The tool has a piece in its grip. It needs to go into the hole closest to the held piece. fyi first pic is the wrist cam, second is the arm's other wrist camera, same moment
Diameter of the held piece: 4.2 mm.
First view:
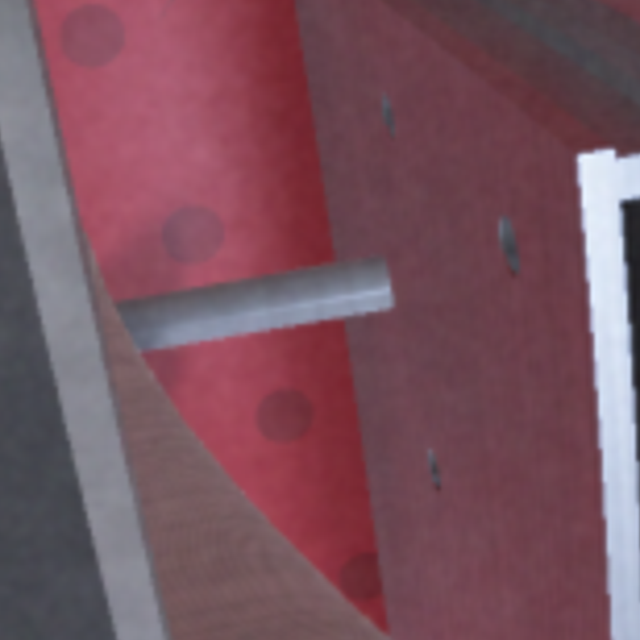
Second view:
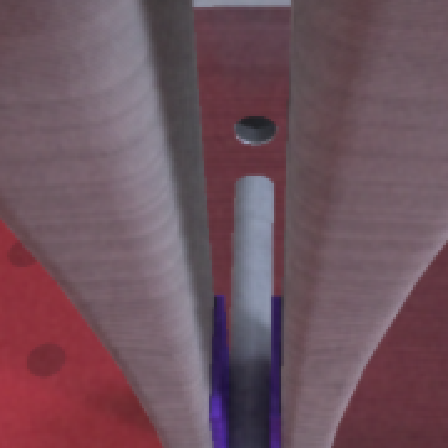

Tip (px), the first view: [387, 281]
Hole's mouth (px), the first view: [508, 245]
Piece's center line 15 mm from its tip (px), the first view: [196, 314]
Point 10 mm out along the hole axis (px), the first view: [387, 270]
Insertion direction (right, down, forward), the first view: [0.98, -0.20, 0.04]
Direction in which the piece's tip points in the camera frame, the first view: [0.98, -0.17, -0.03]
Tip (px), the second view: [254, 186]
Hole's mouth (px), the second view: [255, 130]
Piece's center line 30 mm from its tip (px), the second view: [248, 432]
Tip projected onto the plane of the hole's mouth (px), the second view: [256, 120]
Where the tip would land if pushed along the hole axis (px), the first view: [515, 254]
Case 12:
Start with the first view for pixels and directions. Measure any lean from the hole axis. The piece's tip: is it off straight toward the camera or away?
Toward, by 4°.
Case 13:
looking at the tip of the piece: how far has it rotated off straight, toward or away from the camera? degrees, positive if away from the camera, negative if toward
-4°
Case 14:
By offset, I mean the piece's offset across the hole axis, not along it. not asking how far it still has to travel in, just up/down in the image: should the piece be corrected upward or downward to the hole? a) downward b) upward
b
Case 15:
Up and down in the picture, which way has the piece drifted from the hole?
Down
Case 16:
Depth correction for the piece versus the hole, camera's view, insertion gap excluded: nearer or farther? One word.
farther
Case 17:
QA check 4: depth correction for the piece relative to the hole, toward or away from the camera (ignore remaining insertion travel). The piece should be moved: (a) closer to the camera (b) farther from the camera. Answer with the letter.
b
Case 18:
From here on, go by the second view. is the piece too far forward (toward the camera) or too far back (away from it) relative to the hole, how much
too far forward, 2 mm
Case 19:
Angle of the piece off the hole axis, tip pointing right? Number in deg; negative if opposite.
0
